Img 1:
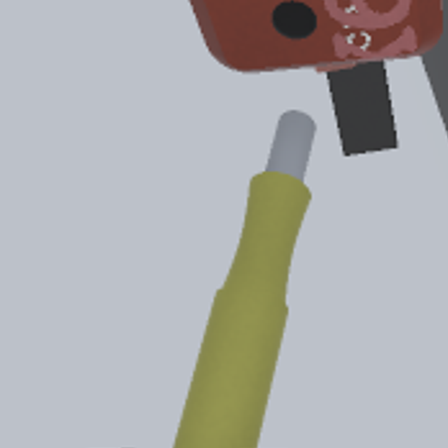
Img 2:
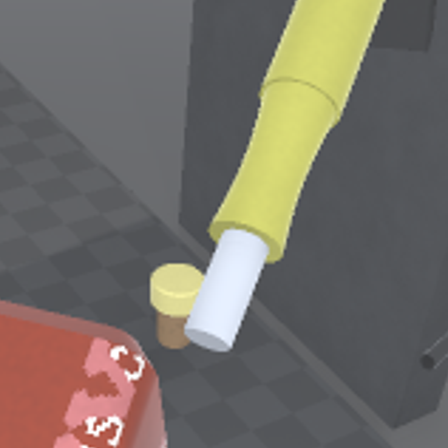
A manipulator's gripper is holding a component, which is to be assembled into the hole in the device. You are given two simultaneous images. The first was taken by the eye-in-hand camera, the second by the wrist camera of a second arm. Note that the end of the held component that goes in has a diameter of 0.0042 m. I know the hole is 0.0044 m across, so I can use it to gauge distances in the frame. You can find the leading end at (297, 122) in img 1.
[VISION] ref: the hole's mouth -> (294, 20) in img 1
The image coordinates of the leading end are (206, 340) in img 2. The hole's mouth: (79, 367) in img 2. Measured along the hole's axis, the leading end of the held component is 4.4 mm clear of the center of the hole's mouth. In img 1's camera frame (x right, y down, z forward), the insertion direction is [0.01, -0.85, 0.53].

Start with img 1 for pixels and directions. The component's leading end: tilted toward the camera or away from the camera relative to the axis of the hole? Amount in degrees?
toward, 8 degrees
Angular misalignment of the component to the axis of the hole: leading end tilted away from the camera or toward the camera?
toward
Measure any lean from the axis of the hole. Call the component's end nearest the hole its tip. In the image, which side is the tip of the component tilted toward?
Right
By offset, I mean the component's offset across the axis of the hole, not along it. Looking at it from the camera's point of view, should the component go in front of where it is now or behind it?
front
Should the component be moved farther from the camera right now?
No
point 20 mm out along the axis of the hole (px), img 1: (278, 159)
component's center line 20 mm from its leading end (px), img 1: (259, 274)
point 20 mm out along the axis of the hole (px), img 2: (148, 181)
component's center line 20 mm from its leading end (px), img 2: (286, 138)
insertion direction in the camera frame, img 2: [-0.28, 0.87, -0.40]
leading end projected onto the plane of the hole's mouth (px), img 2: (192, 386)
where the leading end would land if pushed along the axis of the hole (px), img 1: (300, 95)
